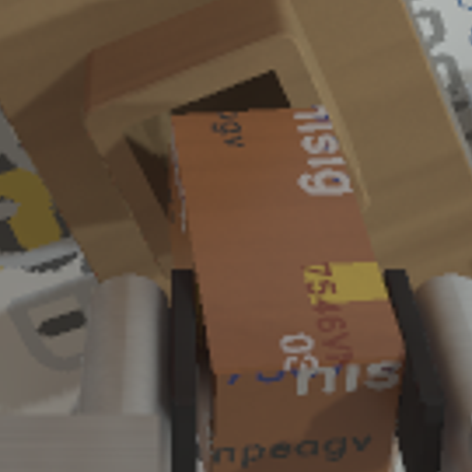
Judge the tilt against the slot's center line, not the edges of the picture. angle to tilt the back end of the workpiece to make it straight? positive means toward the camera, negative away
+8.6°

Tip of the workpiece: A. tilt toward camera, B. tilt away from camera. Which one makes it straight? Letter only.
B

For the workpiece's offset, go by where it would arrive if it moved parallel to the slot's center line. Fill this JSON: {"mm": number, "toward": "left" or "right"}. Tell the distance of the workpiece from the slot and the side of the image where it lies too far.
{"mm": 1.9, "toward": "right"}

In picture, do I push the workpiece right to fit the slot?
No

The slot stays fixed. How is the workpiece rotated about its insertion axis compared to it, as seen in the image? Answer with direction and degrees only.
clockwise 23.5 degrees

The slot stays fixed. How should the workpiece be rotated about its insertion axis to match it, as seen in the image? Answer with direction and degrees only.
counterclockwise 23.5 degrees

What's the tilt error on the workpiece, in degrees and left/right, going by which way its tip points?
2.9° left
